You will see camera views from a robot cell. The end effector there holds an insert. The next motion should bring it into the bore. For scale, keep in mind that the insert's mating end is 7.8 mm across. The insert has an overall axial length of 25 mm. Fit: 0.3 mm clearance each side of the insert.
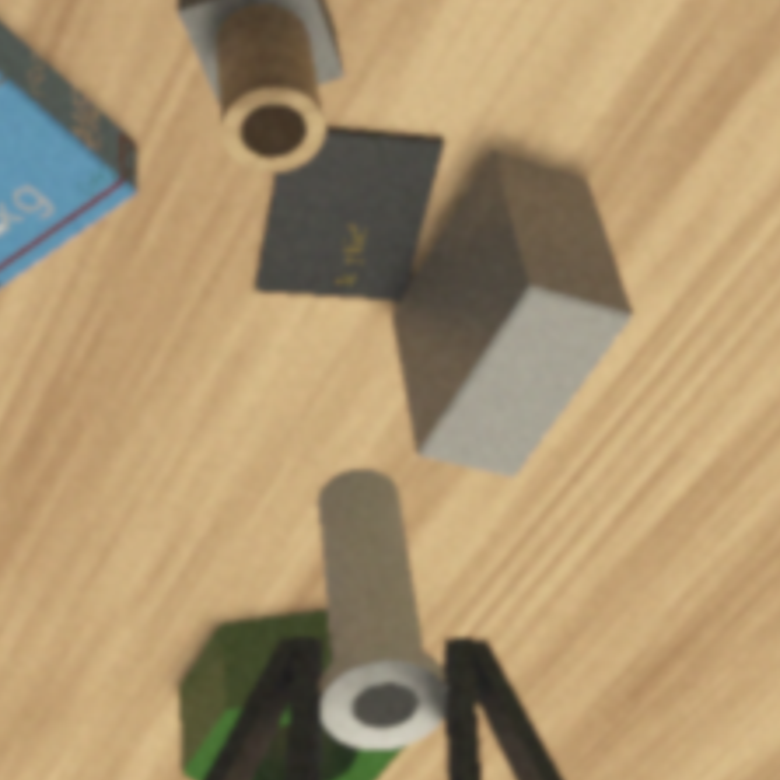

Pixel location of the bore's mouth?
[273, 131]
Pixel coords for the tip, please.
[358, 499]
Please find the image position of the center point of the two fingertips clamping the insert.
[383, 658]
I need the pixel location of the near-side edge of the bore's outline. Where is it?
[269, 103]
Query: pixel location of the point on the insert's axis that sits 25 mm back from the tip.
[384, 703]
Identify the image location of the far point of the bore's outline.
[277, 158]
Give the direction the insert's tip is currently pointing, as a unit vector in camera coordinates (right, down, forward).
[-0.10, -0.59, 0.80]
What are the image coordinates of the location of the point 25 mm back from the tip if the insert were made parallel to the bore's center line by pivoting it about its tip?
[391, 726]
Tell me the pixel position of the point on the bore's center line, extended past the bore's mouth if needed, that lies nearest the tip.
[321, 526]
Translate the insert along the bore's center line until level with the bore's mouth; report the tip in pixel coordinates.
[301, 106]
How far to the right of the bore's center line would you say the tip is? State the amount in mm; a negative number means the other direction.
3.8
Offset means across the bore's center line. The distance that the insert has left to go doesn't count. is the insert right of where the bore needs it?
yes
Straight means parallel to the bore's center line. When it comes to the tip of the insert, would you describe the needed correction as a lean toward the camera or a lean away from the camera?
Toward
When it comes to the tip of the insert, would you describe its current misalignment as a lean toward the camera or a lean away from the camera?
Away
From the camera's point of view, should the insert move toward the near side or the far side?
Toward the far side.
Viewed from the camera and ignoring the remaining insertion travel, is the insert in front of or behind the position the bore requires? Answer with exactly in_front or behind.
in_front
